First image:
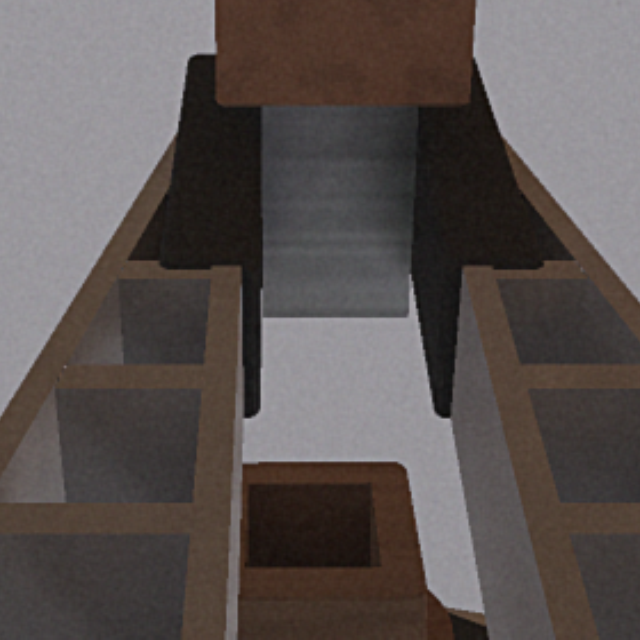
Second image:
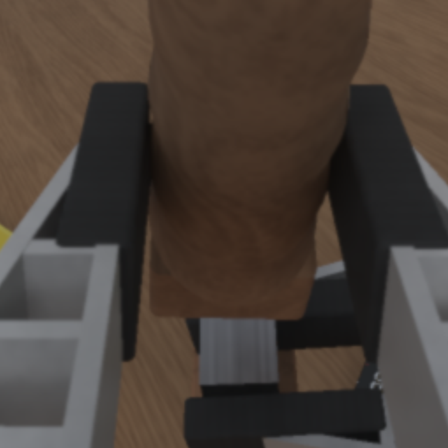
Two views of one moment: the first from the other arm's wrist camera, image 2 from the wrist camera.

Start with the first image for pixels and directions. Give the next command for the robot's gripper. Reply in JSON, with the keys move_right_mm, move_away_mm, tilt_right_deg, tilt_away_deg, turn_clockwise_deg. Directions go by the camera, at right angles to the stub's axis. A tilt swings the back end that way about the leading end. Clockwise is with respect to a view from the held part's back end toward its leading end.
{"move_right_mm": 1.6, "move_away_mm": 0.1, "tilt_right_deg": -1, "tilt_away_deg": 7, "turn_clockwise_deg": 0}
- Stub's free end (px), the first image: [332, 276]
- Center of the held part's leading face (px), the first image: [311, 523]
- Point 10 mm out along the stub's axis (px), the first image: [330, 366]
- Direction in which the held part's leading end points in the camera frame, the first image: [-0.01, -0.97, -0.25]
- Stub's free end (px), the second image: [237, 346]
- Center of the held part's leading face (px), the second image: [226, 249]
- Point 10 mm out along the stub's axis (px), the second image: [234, 319]
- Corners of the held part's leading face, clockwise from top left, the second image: [154, 184], [295, 188], [305, 321], [149, 317]
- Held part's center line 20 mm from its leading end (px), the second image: [236, 171]
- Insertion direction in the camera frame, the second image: [0.08, 0.65, 0.76]
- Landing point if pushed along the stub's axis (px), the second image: [237, 336]
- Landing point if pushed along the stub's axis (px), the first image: [314, 276]

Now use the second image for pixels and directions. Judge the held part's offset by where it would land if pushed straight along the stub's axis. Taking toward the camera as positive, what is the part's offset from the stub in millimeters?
-1.6 mm

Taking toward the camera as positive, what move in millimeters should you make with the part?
1.6 mm
